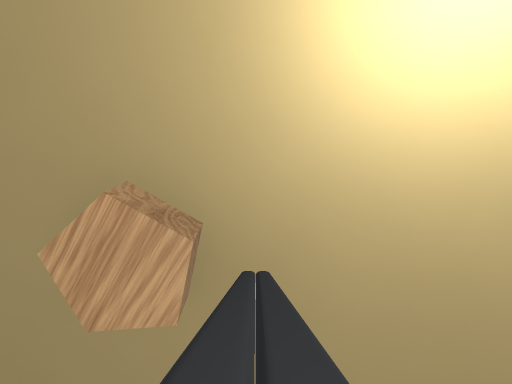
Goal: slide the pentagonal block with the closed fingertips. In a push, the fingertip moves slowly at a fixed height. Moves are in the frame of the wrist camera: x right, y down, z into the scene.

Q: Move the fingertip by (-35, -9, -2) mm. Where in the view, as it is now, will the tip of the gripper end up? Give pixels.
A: (152, 254)

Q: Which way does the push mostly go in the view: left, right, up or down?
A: left

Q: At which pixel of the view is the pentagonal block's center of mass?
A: (130, 259)

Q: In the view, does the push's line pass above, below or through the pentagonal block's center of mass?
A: Above it

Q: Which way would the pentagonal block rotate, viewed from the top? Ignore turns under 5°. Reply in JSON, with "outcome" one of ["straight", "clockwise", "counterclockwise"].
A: {"outcome": "counterclockwise"}

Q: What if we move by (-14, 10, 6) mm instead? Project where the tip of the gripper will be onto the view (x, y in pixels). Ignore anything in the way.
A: (216, 303)

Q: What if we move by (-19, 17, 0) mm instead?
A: (201, 328)

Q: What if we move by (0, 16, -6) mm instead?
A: (255, 336)

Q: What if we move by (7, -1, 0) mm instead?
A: (276, 277)
